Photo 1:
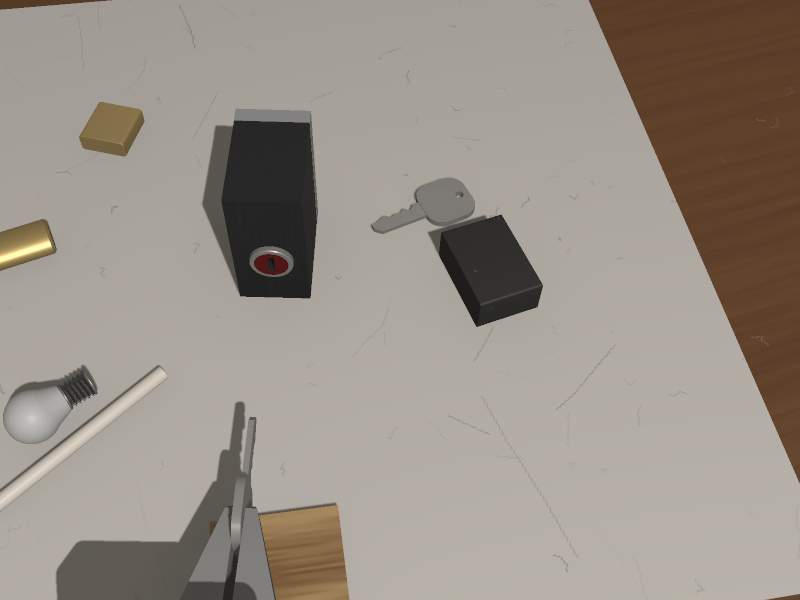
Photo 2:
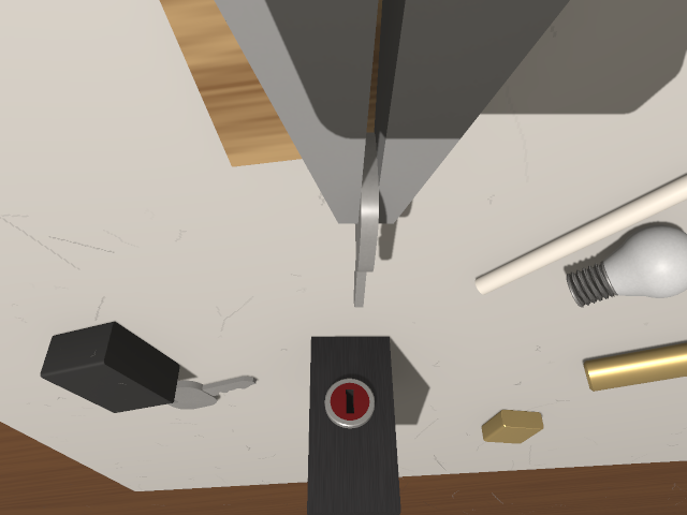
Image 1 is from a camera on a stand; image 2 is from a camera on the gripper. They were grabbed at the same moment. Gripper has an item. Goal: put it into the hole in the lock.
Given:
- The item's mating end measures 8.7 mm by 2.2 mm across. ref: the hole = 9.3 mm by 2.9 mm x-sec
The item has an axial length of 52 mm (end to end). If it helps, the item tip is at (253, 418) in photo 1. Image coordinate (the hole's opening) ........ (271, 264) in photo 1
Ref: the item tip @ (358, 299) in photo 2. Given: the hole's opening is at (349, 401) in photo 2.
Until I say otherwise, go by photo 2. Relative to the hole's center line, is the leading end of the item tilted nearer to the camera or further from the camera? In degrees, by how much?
0°
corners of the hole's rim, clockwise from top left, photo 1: (266, 257), (273, 258), (275, 271), (268, 271)
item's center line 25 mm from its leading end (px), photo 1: (246, 479)
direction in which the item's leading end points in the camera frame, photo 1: [0.01, -0.82, 0.57]
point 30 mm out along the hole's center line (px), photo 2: (352, 367)
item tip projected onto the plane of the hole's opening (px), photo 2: (350, 401)
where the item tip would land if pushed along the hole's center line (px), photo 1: (270, 264)
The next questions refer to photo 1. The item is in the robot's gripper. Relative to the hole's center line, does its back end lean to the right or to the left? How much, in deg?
0°
